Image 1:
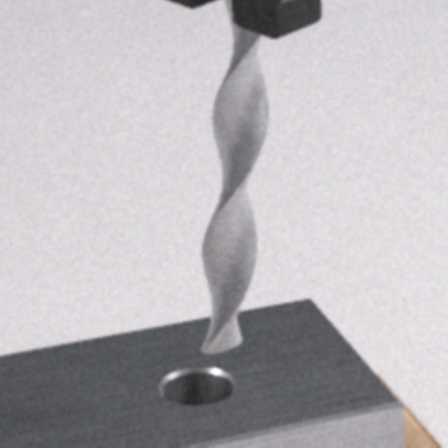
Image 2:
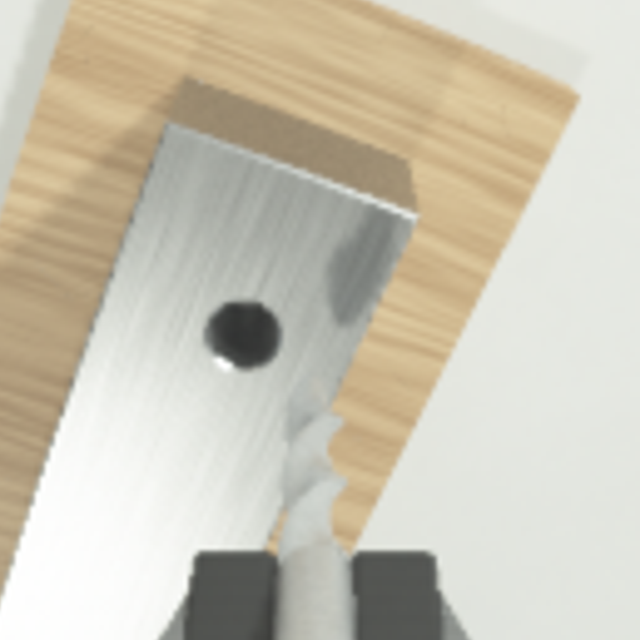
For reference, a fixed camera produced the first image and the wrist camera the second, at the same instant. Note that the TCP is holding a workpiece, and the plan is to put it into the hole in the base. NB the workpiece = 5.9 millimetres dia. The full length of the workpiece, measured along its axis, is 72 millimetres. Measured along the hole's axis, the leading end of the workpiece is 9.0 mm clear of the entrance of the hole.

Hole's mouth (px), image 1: (197,386)
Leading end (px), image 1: (221,345)
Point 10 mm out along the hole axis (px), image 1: (196,303)
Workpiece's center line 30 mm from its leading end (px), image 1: (243,74)
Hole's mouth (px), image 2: (243,336)
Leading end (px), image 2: (314,398)
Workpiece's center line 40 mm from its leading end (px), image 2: (314,579)
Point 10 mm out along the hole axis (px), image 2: (238,375)
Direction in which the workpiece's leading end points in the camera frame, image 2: [-0.01, -0.52, 0.86]
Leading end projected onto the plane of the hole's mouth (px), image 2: (314,361)
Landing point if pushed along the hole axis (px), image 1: (222,420)
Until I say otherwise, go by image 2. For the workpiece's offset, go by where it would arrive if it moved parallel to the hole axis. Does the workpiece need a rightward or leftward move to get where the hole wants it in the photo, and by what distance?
Leftward, 7.8 mm
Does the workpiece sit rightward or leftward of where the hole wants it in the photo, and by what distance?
Rightward, 7.8 mm
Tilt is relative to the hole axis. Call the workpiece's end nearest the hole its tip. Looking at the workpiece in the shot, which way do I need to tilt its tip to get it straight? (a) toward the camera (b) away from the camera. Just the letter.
a
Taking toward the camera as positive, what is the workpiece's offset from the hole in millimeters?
-2.5 mm
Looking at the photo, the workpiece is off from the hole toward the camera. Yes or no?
No
